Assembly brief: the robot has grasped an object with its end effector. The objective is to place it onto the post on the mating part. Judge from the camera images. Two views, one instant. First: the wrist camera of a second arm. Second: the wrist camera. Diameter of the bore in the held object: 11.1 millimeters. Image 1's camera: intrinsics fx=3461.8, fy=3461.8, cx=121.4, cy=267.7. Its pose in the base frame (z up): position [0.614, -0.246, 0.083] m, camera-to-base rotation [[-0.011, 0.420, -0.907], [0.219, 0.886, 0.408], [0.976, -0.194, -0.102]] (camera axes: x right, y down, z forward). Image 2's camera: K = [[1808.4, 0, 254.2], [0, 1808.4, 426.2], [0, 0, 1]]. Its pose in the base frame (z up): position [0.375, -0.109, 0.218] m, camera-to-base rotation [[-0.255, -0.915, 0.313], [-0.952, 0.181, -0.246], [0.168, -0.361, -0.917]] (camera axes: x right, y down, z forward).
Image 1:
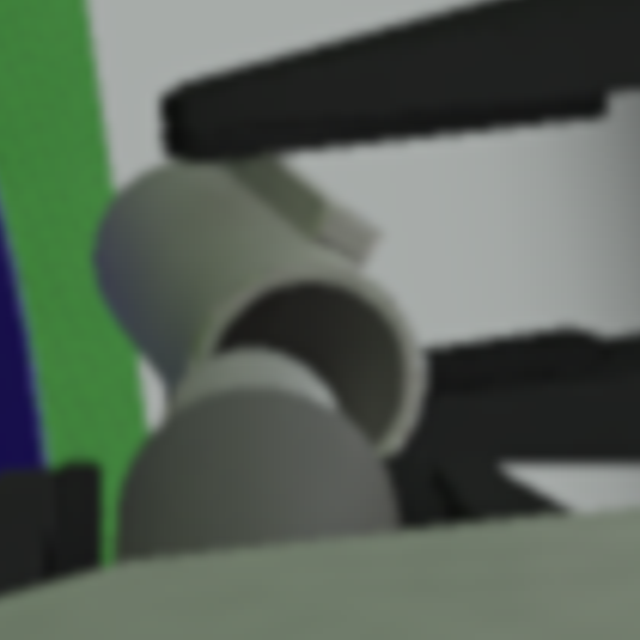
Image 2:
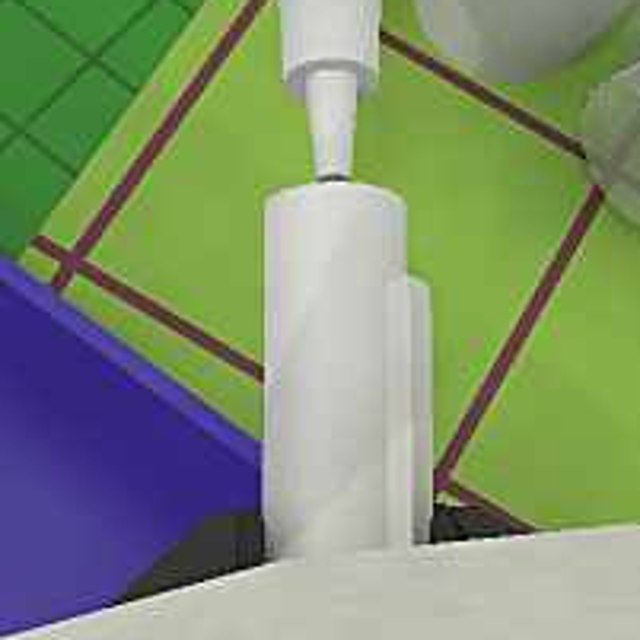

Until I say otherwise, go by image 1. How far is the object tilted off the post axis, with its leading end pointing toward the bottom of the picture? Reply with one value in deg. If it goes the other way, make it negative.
-1
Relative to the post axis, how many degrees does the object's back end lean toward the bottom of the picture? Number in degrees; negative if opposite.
1
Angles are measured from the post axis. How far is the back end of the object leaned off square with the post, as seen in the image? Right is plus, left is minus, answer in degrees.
-9°
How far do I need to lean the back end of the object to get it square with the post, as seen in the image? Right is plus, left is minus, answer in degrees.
9°
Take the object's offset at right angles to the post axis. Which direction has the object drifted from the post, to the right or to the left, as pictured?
It has drifted to the right.
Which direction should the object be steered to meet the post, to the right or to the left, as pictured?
It should be steered to the left.
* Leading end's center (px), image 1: (307, 380)
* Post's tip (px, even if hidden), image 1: (247, 395)
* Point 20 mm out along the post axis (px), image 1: (242, 321)
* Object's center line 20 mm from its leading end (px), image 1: (245, 314)
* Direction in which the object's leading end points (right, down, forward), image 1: [0.13, 0.17, -0.98]
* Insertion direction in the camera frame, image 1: [-0.02, 0.18, -0.98]
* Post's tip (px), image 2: (333, 181)
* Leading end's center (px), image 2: (334, 202)
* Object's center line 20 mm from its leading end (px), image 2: (335, 414)
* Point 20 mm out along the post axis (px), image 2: (338, 377)
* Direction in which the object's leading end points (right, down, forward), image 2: [0.00, -0.99, 0.17]
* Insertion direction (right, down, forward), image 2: [-0.01, -0.95, 0.32]
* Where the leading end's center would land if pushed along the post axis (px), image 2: (333, 164)
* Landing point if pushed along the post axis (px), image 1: (309, 395)
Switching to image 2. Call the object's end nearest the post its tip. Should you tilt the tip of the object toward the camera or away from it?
away
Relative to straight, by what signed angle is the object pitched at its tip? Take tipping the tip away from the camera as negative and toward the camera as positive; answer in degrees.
+9°
